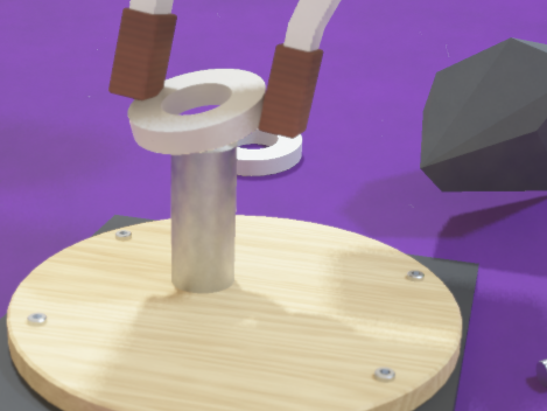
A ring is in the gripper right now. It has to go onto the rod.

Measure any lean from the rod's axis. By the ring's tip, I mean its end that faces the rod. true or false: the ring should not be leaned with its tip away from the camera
true
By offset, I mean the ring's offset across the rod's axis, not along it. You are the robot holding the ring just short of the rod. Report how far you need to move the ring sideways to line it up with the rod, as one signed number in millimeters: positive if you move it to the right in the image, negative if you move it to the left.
+0.8 mm
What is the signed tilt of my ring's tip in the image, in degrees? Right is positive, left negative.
12°
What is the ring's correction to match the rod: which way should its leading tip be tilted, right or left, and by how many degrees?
Left, 12 degrees
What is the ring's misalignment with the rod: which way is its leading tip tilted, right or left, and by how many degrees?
Right, 12 degrees
